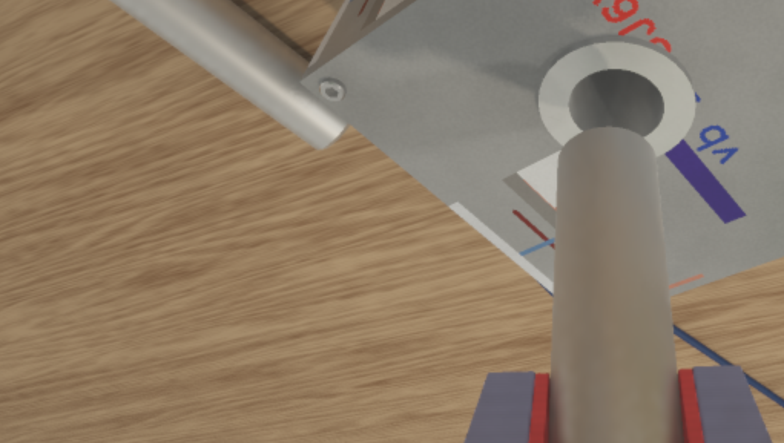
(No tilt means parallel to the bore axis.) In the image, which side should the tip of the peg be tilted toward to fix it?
Right
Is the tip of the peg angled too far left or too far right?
Too far left
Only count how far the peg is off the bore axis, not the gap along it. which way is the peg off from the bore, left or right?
left
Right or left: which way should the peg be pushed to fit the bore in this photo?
It should be pushed to the right.
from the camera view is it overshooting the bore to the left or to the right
to the left
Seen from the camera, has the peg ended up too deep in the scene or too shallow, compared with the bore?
Too shallow
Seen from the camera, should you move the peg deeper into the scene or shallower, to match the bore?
Deeper
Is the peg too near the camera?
Yes
